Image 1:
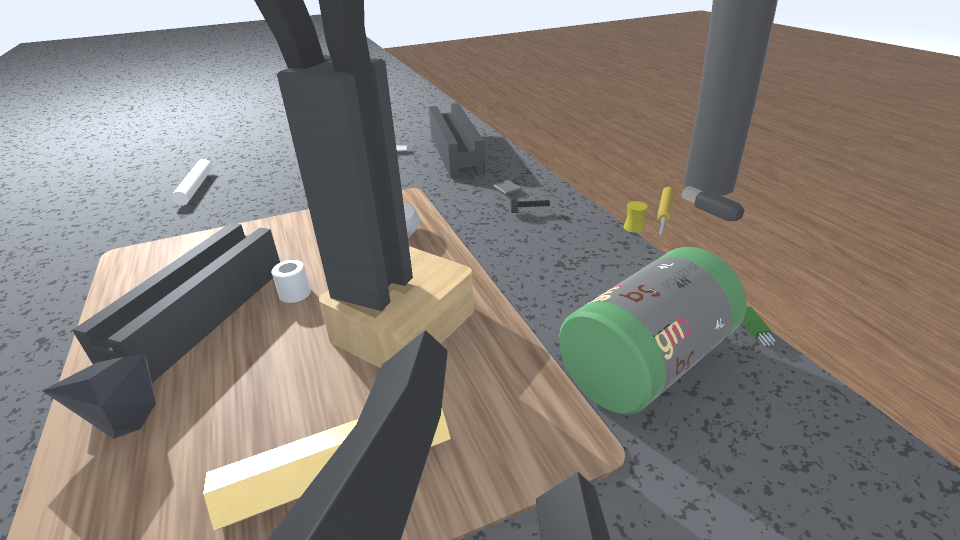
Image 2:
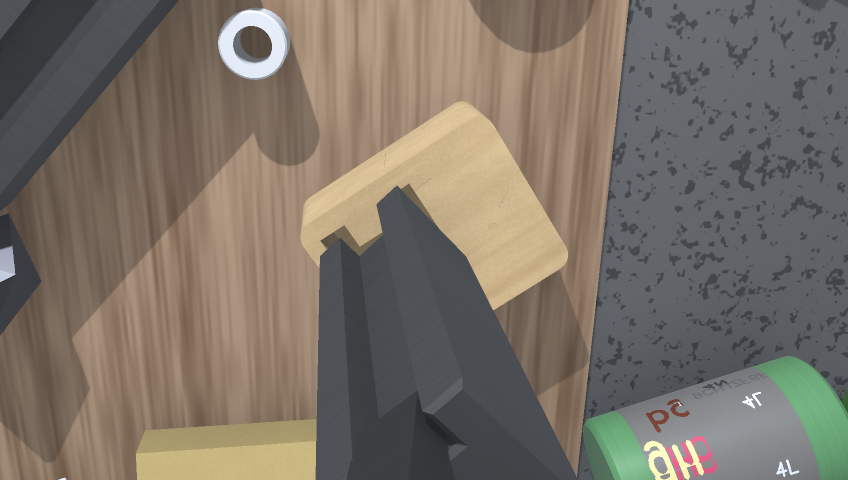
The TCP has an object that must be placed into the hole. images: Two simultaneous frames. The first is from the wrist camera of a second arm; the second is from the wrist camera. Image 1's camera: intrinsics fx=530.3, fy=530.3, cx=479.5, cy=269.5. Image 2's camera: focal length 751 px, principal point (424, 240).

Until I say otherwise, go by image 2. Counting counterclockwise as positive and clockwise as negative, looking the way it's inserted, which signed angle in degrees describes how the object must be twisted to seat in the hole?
-10°
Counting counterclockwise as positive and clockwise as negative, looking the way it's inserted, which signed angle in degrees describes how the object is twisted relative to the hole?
10°
